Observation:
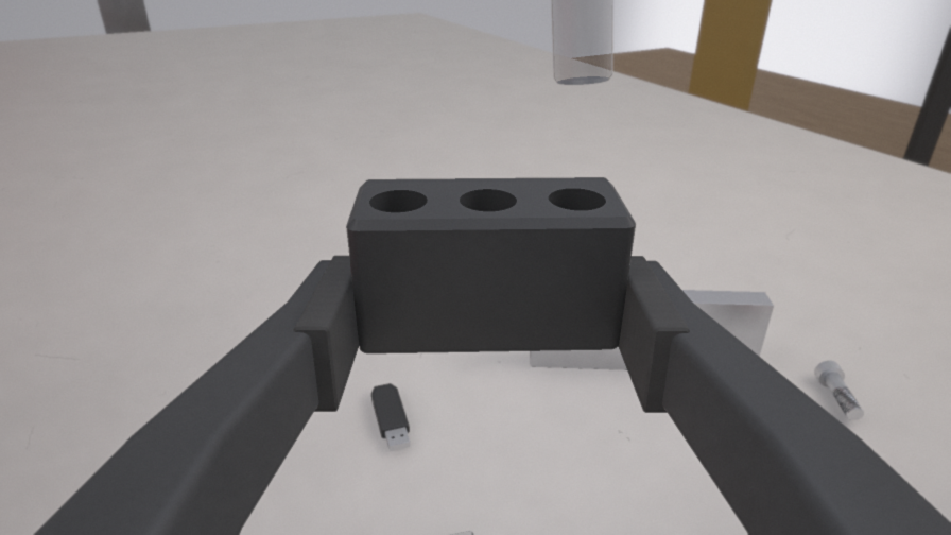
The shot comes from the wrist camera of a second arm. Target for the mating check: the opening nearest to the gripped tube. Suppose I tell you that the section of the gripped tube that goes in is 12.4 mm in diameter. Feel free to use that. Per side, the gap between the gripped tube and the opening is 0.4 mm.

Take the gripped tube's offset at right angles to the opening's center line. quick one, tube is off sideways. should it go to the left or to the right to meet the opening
to the right
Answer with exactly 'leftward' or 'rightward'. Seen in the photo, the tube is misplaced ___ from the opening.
leftward
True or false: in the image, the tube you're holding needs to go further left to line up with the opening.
False
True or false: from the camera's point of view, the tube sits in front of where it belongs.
False
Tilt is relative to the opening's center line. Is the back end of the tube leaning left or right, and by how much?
Left, 6°
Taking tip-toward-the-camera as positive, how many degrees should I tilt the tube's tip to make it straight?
-4 degrees
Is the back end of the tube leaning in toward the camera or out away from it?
away
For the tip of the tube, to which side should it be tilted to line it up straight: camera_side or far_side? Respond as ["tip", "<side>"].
["tip", "far_side"]
